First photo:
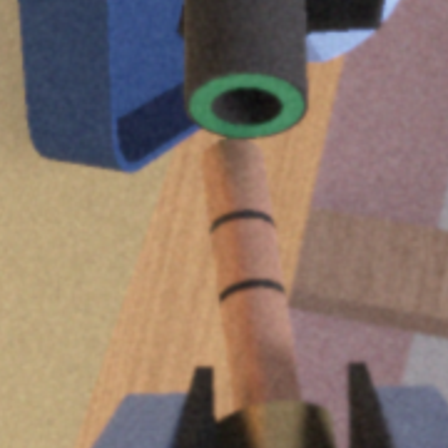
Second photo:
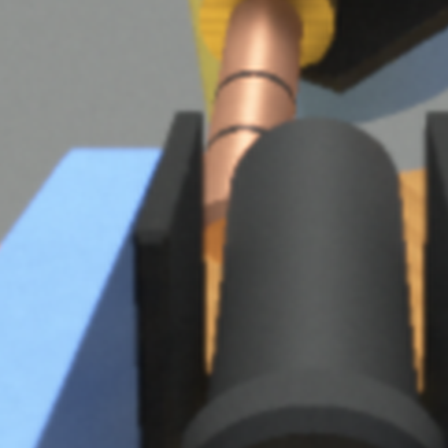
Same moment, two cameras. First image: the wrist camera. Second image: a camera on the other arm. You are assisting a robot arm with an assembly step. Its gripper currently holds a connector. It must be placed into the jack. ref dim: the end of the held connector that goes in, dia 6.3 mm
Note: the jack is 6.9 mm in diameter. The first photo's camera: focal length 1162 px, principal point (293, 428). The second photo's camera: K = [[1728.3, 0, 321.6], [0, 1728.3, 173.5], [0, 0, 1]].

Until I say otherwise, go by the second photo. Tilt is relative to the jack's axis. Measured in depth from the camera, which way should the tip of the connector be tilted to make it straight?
Toward the camera

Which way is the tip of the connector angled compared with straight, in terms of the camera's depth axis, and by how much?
Away from the camera, 8°

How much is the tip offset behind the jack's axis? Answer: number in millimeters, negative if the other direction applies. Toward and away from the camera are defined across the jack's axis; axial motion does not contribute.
4.5

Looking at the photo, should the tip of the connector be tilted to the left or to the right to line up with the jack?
To the right.

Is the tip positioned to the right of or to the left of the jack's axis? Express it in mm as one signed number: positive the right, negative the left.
-5.3

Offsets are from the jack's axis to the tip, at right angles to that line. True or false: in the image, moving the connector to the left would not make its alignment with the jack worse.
False
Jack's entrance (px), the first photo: (246, 106)
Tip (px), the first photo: (230, 150)
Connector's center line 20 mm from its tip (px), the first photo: (256, 328)
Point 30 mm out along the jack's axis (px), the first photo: (253, 408)
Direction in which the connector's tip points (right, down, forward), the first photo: [-0.14, -0.92, 0.36]
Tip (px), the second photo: (236, 242)
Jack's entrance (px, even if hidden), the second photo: (315, 195)
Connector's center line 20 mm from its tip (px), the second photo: (257, 87)
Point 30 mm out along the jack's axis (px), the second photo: (316, 24)
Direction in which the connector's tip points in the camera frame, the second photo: [-0.04, 0.58, -0.81]
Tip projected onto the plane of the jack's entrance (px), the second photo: (235, 248)
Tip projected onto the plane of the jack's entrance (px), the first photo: (230, 143)

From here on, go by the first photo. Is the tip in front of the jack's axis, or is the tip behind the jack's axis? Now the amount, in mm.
6.7 mm behind

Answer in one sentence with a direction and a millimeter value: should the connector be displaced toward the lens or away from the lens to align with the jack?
It should be displaced 6.7 mm toward the lens.
